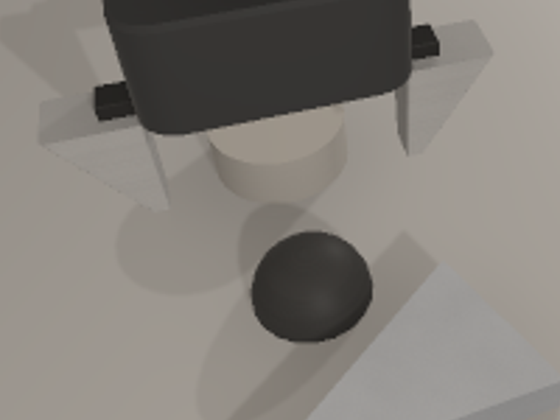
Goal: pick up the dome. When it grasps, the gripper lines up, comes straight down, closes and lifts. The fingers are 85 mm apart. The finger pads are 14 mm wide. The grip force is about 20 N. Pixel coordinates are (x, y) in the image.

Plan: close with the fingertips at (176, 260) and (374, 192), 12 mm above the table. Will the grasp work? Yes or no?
No
